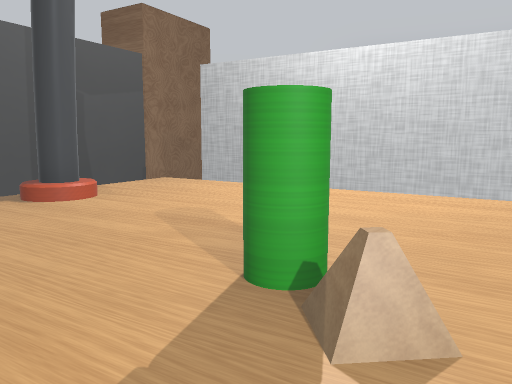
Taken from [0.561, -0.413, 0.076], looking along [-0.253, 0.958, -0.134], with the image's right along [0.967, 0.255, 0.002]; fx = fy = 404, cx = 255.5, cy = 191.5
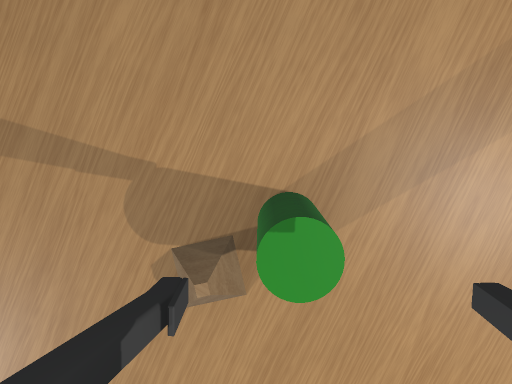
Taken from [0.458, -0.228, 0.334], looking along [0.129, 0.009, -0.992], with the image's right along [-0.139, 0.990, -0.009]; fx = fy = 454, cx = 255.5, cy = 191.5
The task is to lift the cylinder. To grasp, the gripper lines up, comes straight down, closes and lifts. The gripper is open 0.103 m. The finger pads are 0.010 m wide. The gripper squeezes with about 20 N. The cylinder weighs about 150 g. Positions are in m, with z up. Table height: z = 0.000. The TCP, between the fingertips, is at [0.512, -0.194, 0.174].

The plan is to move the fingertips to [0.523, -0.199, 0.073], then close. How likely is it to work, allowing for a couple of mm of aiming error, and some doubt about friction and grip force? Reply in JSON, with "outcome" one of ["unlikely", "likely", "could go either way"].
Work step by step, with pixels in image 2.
Open fingertips: [206, 247] and [381, 250]
Their height above the table: 0.073 m
Way in: clear.
The fingers overlap it by 0.028 m from their tips.
Width at the pads: 0.046 m
Once gripped, the pads press on it head-on.
Weight: about 150 g
Center of mass: [293, 238], 0.002 m horizontally from the middle of where it's gripped
The pads can hold that.
Answer: {"outcome": "likely"}
